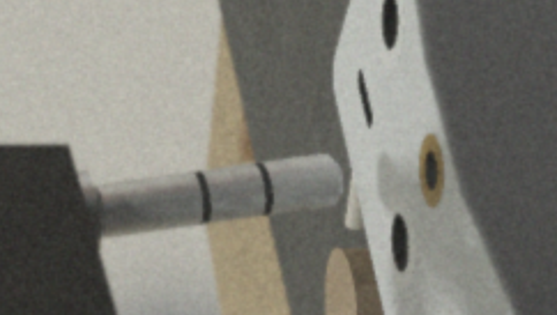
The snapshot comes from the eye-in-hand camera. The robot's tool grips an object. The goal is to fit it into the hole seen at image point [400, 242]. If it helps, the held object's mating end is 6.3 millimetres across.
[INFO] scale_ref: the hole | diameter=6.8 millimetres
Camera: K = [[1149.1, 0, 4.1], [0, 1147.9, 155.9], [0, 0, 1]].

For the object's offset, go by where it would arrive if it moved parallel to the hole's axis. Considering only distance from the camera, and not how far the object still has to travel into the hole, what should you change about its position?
Move it closer to the camera
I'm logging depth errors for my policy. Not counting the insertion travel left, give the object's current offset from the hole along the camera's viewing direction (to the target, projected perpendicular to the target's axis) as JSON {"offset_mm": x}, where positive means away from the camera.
{"offset_mm": 6.0}
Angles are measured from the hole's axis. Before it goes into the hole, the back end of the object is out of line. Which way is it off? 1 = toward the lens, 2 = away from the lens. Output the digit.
1
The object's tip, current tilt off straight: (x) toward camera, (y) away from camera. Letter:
y
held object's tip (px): (335, 178)
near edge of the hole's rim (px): (409, 243)
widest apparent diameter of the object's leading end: 37 px
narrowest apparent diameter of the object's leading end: 15 px
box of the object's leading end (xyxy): [327, 160, 343, 197]
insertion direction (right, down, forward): [1.00, -0.03, -0.04]
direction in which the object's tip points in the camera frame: [0.98, -0.13, 0.12]
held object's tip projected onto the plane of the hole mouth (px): (381, 177)
